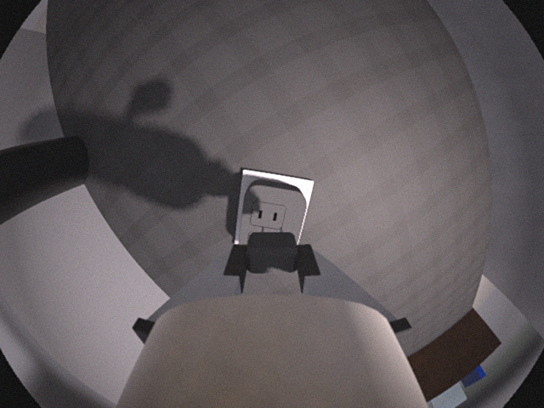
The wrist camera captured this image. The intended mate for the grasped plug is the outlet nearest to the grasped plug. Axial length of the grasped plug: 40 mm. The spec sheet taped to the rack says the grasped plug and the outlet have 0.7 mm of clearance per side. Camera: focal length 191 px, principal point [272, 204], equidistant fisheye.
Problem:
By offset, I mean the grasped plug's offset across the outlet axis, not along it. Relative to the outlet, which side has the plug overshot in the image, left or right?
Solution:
Right
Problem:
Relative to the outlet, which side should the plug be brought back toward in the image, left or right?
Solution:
Left
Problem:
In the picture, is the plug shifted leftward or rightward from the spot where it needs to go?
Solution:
It's shifted rightward.
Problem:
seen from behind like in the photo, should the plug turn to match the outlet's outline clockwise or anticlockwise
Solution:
clockwise
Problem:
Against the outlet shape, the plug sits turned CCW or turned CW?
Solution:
CCW
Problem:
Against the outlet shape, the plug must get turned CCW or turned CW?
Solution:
CW
